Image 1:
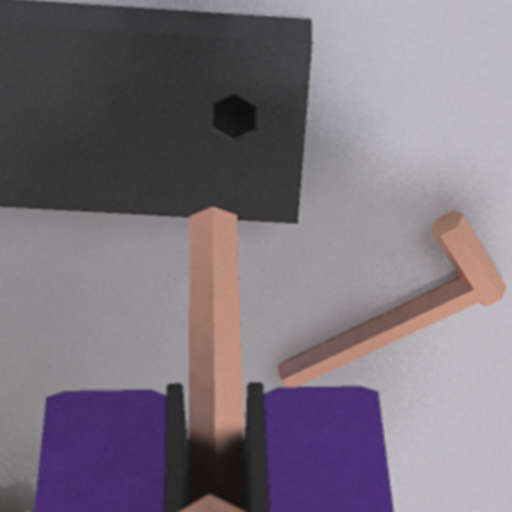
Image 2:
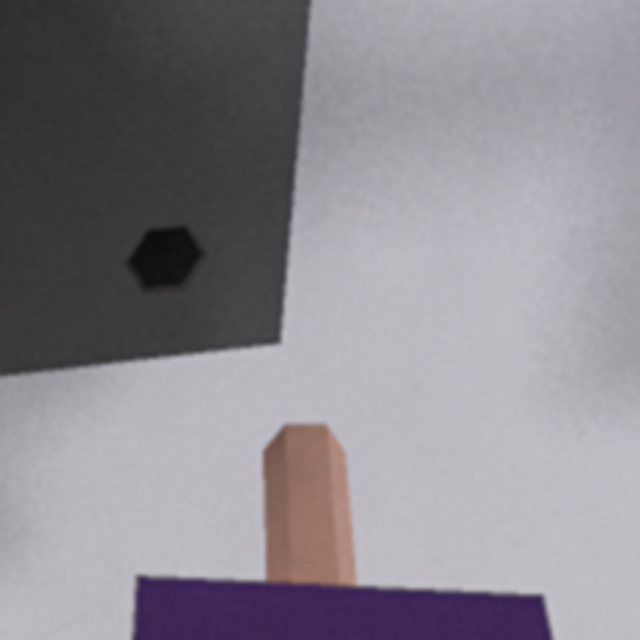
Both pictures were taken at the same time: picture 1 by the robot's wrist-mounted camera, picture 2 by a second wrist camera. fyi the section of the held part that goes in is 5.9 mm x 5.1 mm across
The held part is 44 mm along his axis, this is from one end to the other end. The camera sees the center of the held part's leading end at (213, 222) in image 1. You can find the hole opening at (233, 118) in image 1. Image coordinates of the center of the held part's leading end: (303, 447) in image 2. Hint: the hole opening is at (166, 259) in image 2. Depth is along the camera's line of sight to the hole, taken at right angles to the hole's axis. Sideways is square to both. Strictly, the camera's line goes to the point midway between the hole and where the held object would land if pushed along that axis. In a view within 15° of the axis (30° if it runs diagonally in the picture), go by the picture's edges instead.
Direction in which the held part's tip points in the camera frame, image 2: [0.00, -0.63, 0.78]

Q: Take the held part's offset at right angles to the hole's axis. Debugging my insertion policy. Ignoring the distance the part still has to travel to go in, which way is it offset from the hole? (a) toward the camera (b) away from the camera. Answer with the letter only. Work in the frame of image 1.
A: a
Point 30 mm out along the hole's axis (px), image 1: (218, 240)
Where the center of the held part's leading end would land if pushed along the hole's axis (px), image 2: (190, 251)

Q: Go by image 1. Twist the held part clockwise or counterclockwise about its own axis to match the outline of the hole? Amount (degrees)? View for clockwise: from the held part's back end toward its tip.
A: 2.5° clockwise

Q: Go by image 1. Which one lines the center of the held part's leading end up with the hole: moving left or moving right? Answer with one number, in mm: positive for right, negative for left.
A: 1

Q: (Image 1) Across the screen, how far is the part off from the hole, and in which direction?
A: 1 mm to the left
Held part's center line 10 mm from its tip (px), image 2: (309, 545)
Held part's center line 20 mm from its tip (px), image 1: (215, 378)

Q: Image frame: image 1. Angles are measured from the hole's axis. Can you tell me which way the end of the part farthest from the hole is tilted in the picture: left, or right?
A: Right

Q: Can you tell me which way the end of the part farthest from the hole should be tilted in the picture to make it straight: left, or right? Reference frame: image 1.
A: Left
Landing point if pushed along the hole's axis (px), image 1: (229, 104)

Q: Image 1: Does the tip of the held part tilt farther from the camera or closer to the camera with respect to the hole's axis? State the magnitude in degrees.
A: 16.3° closer
